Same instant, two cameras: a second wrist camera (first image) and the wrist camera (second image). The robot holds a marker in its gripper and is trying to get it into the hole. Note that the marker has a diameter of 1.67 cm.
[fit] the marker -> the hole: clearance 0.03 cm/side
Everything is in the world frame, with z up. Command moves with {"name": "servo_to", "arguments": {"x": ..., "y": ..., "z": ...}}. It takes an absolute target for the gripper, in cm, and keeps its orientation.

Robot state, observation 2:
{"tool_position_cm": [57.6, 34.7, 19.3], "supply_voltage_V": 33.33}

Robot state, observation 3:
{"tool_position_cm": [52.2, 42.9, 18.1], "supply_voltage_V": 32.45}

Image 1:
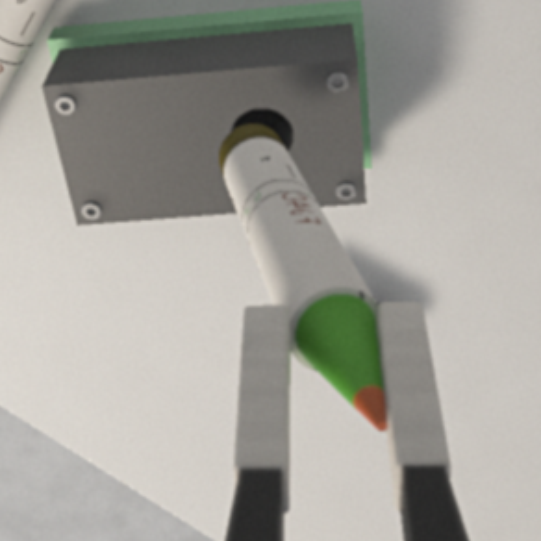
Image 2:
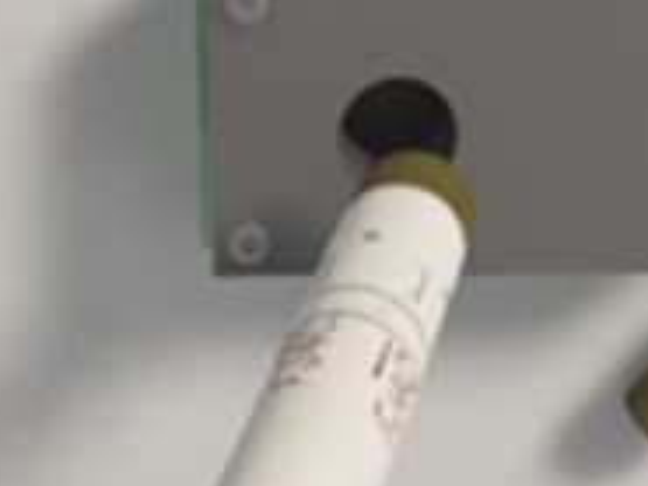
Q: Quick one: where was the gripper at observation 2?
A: [57.6, 34.7, 19.3]
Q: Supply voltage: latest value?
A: 32.45 V
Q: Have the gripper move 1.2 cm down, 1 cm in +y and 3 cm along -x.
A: {"name": "servo_to", "arguments": {"x": 49.2, "y": 43.9, "z": 16.9}}
